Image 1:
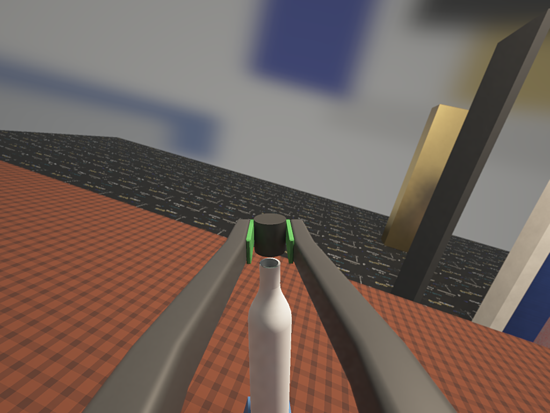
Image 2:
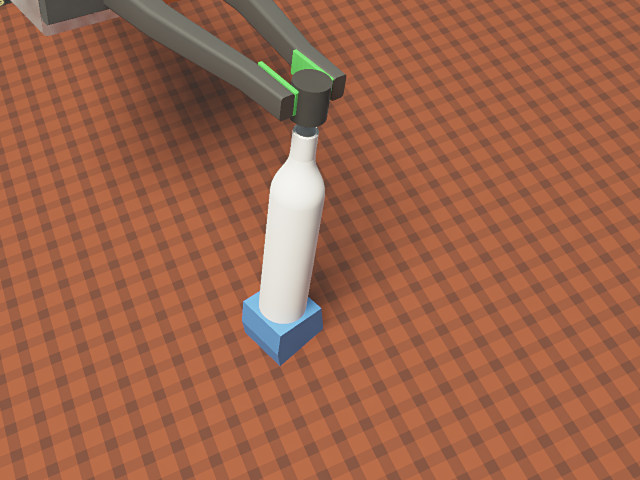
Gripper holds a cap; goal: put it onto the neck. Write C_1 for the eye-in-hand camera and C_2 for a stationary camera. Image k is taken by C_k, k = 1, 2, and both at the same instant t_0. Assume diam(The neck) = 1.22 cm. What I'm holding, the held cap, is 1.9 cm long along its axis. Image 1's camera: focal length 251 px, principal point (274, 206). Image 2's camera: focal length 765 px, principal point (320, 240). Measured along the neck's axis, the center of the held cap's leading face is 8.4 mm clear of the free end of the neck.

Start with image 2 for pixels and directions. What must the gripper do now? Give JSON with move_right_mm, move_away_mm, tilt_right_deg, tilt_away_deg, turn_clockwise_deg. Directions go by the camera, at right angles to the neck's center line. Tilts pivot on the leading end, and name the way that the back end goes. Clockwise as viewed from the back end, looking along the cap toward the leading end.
{"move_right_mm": 0.2, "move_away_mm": -0.1, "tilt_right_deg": 0, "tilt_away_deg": 0, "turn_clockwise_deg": 0}
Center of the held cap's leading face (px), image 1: (270, 249)
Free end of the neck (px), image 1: (269, 262)
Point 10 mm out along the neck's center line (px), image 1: (269, 247)
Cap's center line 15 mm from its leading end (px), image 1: (270, 225)
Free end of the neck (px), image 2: (305, 130)
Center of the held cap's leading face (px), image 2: (307, 115)
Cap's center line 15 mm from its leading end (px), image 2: (311, 88)
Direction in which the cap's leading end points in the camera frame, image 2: [-0.12, 0.69, 0.71]
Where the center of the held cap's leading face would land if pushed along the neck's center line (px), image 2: (305, 130)
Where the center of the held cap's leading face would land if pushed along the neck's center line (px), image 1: (270, 262)
